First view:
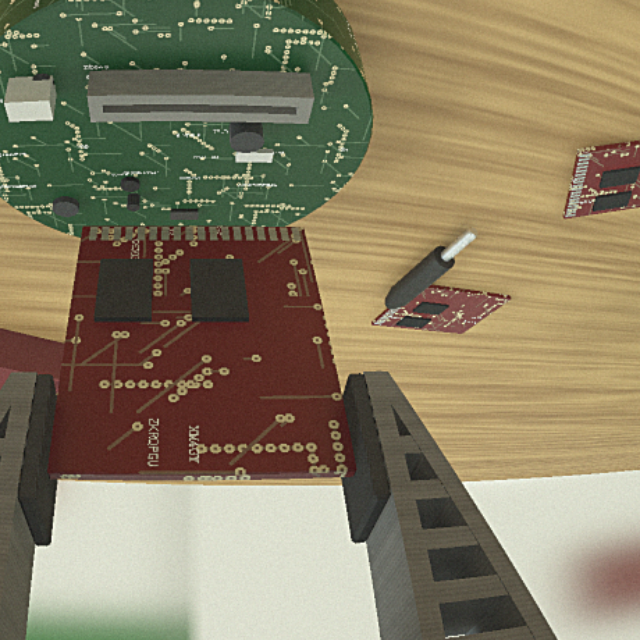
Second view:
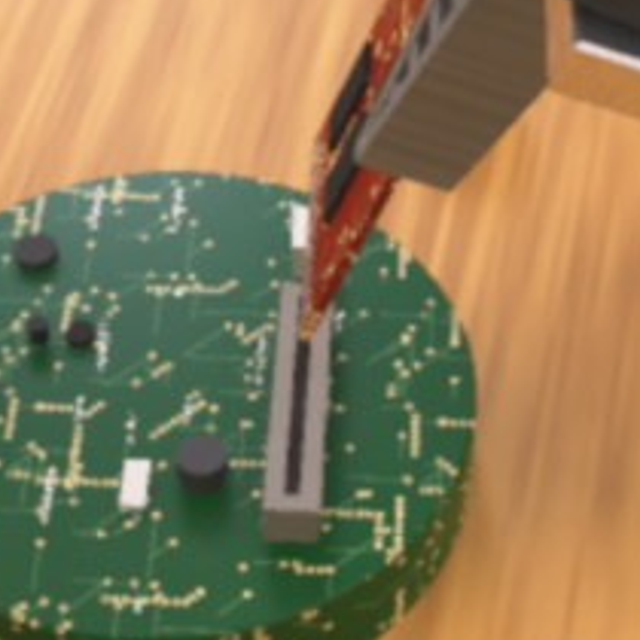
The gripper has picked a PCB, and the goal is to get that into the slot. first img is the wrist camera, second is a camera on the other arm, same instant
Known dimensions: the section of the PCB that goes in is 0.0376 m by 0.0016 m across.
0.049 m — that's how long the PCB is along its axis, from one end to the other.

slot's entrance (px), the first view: [200, 108]
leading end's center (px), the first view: [193, 228]
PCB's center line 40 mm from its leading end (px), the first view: [201, 420]
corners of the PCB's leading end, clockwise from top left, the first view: [83, 225], [303, 226], [302, 233], [83, 233]
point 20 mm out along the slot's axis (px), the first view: [203, 191]
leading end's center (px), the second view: [311, 238]
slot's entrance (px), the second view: [299, 391]
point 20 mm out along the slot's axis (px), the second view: [298, 295]
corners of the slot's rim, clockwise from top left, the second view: [299, 295], [314, 296], [300, 495], [283, 494]
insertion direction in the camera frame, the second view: [0.04, 0.66, 0.75]
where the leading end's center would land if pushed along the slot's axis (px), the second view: [312, 381]
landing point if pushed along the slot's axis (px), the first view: [190, 102]

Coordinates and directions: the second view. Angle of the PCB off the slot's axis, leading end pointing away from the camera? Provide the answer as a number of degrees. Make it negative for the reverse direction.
1

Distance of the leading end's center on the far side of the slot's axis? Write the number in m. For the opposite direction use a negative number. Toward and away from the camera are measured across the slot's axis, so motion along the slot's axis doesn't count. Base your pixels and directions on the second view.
0.0019

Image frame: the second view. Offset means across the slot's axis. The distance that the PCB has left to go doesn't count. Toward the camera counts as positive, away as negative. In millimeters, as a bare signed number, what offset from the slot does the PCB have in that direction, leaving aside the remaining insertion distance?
-1.9

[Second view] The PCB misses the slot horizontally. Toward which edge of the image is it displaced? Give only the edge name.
right

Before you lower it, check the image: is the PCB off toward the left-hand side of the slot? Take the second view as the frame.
No

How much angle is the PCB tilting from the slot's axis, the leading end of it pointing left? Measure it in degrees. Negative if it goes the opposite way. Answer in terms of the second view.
21

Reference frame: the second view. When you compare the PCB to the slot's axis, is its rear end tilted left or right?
right

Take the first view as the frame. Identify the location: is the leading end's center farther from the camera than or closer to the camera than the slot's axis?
closer

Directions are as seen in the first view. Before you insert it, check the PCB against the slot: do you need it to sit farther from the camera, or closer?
Farther
